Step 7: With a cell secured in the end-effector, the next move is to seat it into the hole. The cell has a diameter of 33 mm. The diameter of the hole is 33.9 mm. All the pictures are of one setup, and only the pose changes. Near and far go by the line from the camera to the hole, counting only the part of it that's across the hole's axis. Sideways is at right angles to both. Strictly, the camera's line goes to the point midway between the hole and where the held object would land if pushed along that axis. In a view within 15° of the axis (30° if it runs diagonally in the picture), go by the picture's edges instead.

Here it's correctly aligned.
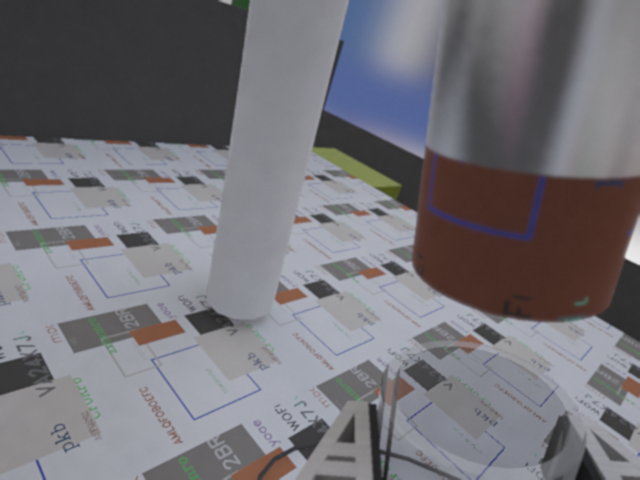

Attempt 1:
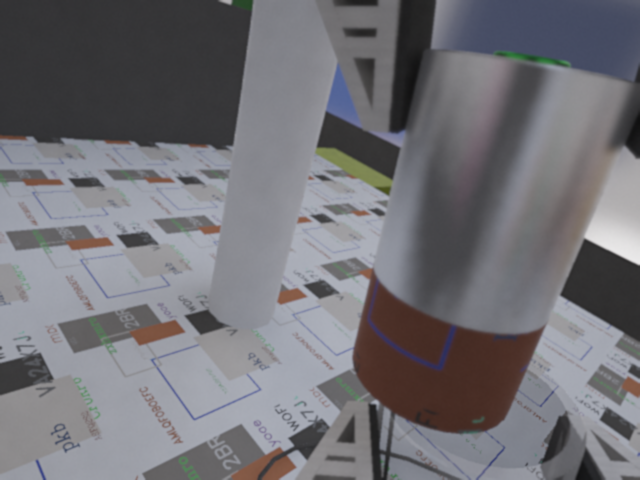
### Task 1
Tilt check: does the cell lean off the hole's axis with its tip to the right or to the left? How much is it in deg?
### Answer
left, 7.2°
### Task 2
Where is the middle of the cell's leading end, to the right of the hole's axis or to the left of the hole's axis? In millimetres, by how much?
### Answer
left, 10 mm
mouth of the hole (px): (477, 396)
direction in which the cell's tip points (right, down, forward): [-0.17, 0.91, 0.39]
